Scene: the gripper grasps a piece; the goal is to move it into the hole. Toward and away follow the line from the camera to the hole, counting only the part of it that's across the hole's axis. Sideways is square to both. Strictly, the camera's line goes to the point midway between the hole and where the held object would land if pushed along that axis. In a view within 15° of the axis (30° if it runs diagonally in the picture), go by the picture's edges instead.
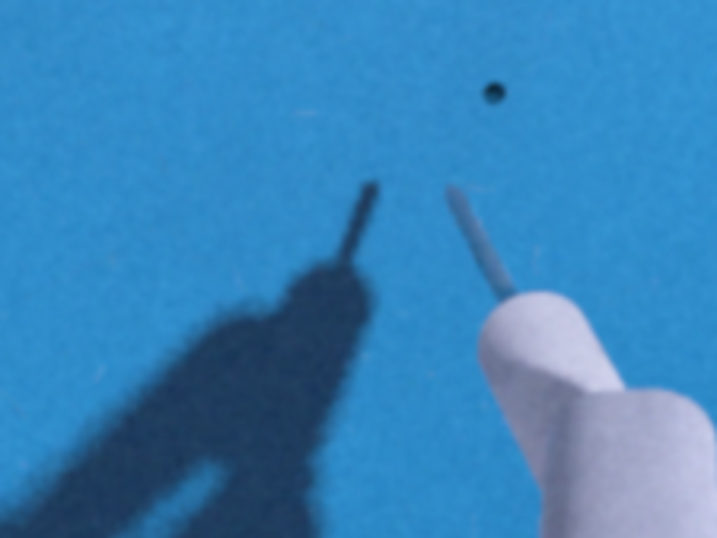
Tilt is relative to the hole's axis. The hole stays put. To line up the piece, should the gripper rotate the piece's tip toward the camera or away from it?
Rotate the tip 2° away from the camera.
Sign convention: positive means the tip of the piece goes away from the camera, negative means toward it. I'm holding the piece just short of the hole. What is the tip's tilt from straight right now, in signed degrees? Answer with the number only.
-2
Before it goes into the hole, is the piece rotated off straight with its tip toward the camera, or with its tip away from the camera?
It's rotated with its tip toward the camera.
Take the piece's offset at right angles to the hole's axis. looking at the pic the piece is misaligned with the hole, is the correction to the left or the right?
to the right
